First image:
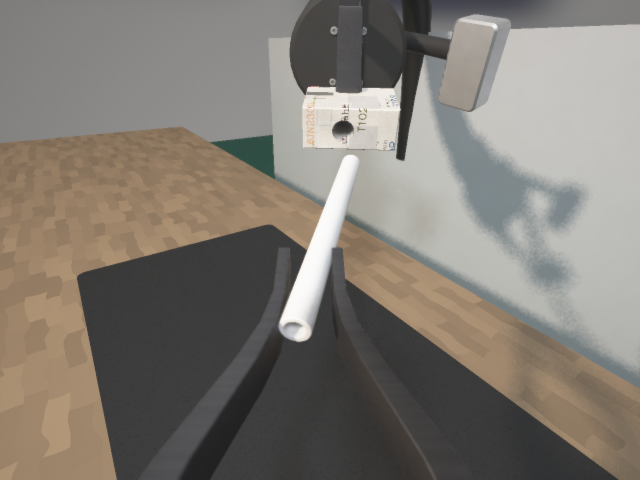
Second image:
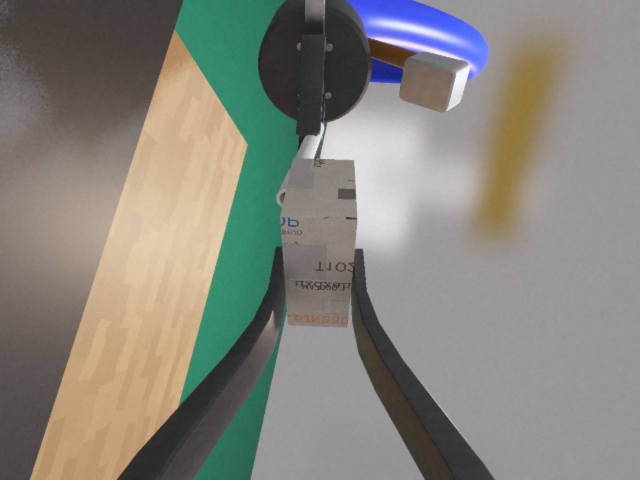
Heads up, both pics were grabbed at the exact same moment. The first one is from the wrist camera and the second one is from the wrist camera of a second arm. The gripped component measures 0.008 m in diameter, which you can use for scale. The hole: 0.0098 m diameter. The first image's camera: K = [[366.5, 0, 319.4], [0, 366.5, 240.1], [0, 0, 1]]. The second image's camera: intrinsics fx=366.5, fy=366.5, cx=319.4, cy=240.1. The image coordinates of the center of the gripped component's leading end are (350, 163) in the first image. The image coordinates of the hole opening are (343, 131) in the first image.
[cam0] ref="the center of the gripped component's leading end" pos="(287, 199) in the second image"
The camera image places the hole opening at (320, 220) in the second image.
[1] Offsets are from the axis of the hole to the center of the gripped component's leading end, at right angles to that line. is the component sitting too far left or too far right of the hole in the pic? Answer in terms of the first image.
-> too far right
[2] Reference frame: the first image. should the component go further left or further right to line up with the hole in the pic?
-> further left
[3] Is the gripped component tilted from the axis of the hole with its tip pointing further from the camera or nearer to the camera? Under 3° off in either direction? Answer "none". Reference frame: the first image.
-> further
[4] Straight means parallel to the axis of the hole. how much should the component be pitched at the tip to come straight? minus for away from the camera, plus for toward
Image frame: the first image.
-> +4°
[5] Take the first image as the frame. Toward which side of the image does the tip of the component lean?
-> Right
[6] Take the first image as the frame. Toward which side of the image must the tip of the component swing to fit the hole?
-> Left
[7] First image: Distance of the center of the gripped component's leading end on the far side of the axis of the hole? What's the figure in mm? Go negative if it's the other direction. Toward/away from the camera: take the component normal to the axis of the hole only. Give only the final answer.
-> 12.3
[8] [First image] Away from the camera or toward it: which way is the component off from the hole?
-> away
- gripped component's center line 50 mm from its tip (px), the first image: (331, 220)
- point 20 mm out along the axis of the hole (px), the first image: (342, 150)
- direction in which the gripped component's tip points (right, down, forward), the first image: [0.20, -0.56, 0.81]
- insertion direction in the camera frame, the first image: [0.06, -0.62, 0.79]
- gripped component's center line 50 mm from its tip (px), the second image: (306, 154)
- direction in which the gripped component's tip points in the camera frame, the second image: [-0.10, 0.52, -0.85]
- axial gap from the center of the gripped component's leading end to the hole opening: 6.6 mm
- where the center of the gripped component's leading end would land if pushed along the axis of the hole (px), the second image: (285, 209)
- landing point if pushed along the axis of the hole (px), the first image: (350, 156)
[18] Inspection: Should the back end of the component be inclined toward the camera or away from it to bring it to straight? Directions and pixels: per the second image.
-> The back end should be inclined 8° toward the camera.
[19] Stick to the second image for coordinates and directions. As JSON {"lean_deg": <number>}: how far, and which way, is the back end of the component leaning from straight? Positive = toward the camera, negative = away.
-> {"lean_deg": -8}
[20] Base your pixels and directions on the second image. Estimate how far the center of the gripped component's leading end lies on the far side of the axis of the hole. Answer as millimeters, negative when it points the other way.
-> -2.6
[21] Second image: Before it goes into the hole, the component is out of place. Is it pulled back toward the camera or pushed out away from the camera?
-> Pulled back
